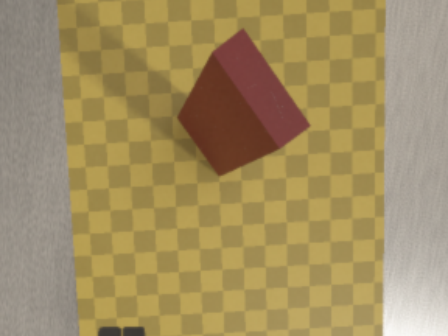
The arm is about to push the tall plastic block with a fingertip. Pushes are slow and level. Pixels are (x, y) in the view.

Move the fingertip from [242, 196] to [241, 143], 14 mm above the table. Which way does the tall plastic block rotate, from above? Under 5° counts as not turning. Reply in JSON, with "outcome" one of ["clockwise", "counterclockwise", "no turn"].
{"outcome": "counterclockwise"}

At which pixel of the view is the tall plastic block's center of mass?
[228, 120]

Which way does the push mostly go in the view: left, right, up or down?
up
